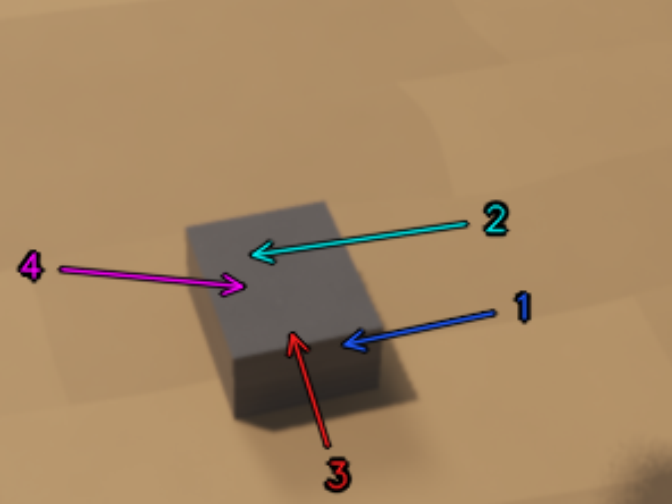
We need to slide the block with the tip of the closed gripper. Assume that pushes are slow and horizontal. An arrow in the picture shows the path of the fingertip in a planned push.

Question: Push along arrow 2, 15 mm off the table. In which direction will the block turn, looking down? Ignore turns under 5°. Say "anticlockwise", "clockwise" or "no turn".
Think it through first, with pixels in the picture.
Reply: The push goes from [465, 224] to [253, 255].
In the picture, it goes mostly left.
The center of mass is at [280, 307]. Projected to the push's height, it's at [281, 297].
The push's line passes above the center of mass.
Pushing left, above the center of mass, turns it counterclockwise.
Answer: anticlockwise
